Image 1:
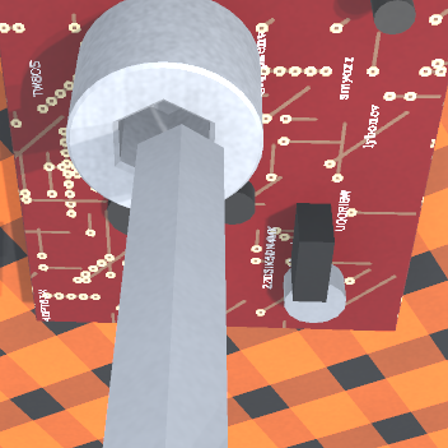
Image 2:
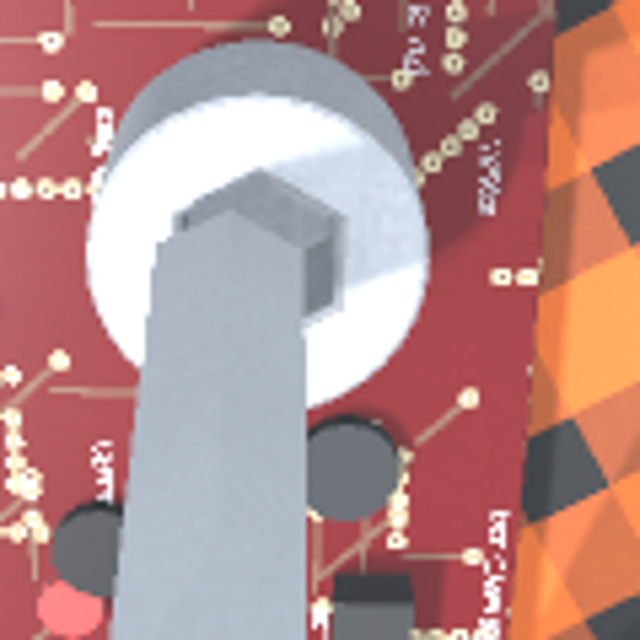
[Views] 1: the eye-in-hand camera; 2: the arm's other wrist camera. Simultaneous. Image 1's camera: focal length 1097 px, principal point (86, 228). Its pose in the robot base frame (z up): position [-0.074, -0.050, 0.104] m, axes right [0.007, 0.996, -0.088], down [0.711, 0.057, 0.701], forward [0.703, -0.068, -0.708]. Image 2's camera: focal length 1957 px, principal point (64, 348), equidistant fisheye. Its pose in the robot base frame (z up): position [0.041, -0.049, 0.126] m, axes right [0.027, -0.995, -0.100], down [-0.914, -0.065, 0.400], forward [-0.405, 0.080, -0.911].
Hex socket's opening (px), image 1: (163, 145)
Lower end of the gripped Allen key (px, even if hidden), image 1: (179, 164)
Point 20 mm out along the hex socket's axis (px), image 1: (155, 290)
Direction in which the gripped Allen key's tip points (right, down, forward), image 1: [0.10, -0.56, 0.82]
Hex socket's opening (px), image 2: (257, 262)
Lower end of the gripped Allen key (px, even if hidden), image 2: (227, 278)
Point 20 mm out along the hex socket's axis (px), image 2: (253, 408)
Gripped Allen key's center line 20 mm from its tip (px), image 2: (216, 494)
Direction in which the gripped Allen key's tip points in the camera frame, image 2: [0.10, -0.56, 0.82]
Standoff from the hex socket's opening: 2.8 mm
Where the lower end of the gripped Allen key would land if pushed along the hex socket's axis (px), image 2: (228, 261)
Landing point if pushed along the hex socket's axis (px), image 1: (180, 146)
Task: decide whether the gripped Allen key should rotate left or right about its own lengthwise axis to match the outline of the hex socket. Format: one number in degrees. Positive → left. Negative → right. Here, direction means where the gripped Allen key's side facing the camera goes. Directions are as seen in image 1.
2
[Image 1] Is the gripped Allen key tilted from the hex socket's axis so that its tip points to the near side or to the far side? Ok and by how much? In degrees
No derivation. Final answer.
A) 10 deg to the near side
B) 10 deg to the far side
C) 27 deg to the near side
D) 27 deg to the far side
B
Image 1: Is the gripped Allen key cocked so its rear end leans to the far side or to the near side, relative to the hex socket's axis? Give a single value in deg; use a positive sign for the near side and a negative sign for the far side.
10
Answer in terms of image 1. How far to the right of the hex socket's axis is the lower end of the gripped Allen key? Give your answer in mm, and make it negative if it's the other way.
1.7
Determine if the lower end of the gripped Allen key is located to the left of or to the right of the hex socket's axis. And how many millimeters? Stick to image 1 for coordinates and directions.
1.7 mm right
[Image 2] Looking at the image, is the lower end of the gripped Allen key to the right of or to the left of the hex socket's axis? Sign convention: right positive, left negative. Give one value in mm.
-1.7
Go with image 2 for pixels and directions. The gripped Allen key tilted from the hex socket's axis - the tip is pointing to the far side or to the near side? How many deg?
10 deg to the near side
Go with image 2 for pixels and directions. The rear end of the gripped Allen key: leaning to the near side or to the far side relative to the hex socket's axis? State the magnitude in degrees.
10 deg to the far side
